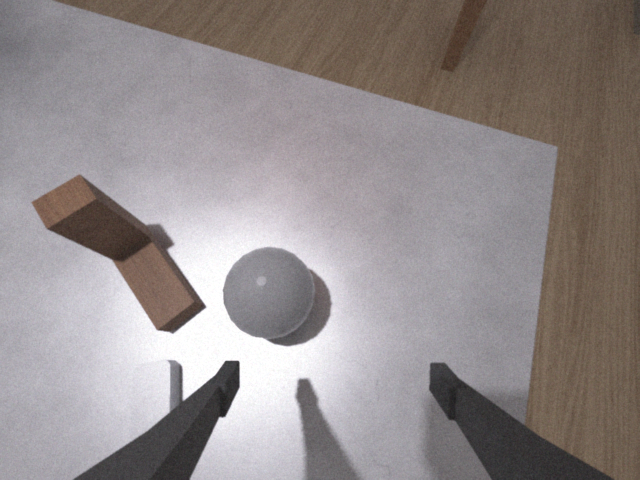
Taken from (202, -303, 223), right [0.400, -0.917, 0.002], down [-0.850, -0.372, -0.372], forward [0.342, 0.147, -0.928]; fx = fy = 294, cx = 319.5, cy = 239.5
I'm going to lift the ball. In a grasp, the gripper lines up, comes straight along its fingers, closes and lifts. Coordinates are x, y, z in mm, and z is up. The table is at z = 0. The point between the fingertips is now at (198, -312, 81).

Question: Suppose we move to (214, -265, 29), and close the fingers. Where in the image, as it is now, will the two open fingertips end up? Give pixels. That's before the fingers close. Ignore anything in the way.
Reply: (208, 313) and (337, 314)

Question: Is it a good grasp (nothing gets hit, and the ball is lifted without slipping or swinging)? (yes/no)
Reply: yes

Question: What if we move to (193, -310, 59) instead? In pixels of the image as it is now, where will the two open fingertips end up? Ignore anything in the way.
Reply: (242, 380) and (407, 382)

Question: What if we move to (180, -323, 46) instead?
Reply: (257, 414) and (415, 416)

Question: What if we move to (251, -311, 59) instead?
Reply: (292, 278) and (438, 280)

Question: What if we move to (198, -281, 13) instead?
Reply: (225, 348) and (349, 350)
